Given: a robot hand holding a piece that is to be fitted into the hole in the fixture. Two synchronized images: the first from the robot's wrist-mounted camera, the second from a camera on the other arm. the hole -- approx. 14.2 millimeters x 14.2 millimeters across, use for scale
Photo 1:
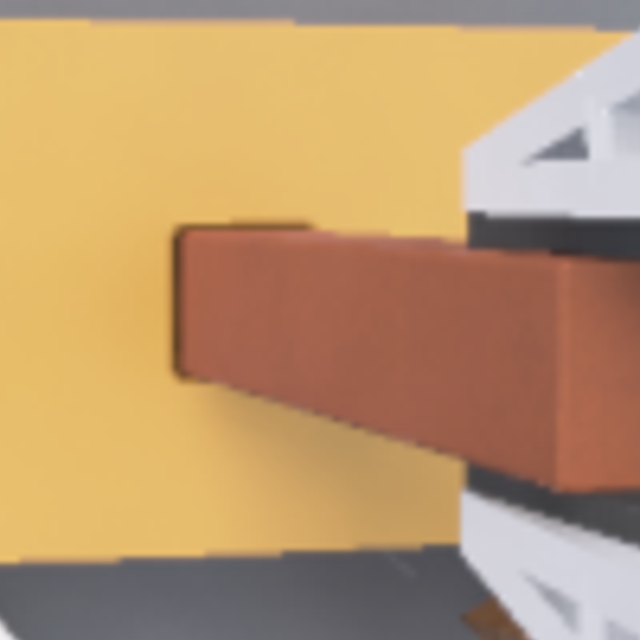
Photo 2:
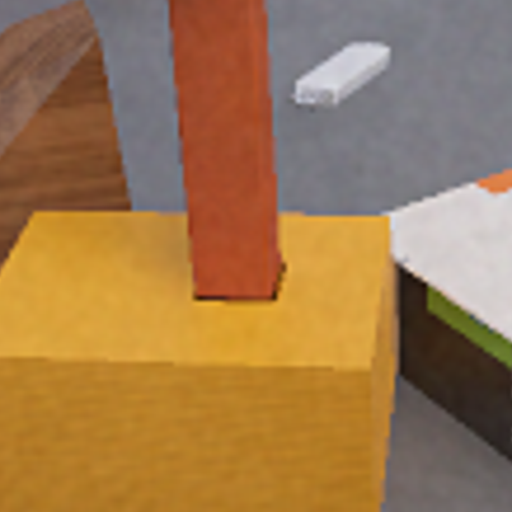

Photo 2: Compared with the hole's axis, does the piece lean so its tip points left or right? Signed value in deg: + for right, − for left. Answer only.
0
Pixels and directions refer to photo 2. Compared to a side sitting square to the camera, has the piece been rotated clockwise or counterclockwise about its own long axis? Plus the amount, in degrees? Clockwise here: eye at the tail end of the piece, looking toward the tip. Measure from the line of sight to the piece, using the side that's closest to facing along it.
Unclear from this view: somewhere between 25 degrees clockwise and 3 degrees counterclockwise. A closer look or another angle would help.
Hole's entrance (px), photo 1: (247, 302)
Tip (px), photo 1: (250, 302)
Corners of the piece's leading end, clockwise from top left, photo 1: (181, 231), (318, 230), (317, 372), (180, 375)
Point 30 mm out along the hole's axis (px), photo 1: (350, 321)
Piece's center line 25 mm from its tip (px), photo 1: (335, 317)
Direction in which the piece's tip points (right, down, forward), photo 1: [-0.15, 0.00, 0.99]
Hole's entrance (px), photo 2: (240, 279)
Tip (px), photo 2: (238, 278)
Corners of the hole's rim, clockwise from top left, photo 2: (207, 257), (285, 259), (275, 301), (193, 299)
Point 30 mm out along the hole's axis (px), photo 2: (228, 122)
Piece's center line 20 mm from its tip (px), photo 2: (230, 176)
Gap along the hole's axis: 0.2 mm
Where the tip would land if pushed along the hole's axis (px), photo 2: (238, 279)
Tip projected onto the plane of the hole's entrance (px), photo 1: (249, 302)
